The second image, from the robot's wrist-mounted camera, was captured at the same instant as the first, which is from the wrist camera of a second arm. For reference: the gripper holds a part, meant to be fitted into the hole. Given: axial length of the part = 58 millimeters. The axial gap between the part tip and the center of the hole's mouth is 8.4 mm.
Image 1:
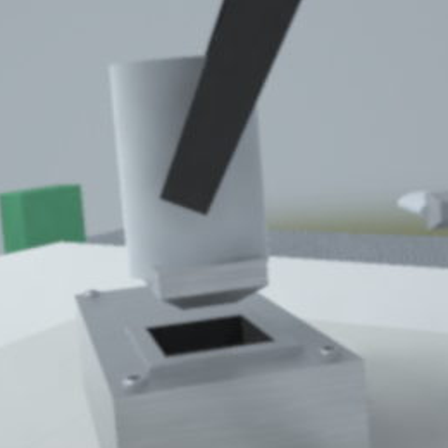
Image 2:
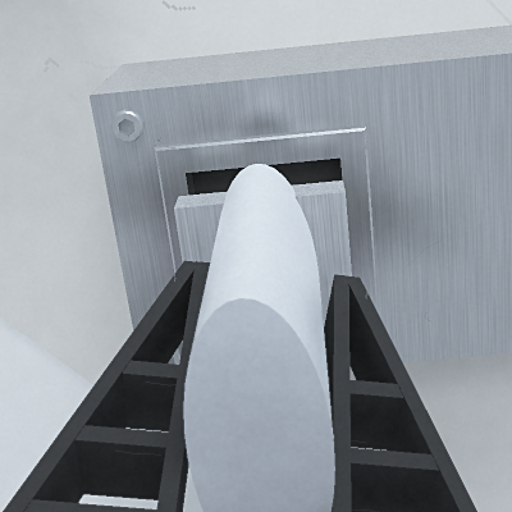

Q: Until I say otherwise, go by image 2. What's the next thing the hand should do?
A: It's lined up and straight, so slide it straight in.
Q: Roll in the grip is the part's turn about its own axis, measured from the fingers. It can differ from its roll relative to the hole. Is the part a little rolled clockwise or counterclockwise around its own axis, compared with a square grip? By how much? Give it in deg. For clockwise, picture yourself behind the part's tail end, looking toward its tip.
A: counterclockwise, 12°
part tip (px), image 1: (202, 300)
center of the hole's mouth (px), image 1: (206, 334)
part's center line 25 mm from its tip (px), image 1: (194, 198)
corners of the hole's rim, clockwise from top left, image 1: (145, 327), (241, 314), (276, 341), (165, 357)
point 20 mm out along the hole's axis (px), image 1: (199, 253)
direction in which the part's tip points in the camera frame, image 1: [0.09, 0.99, 0.09]
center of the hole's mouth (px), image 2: (271, 238)
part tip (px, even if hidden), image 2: (270, 254)
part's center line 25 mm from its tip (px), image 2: (266, 318)
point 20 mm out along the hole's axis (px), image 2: (269, 283)
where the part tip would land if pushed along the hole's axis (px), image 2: (270, 237)
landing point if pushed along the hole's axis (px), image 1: (205, 334)
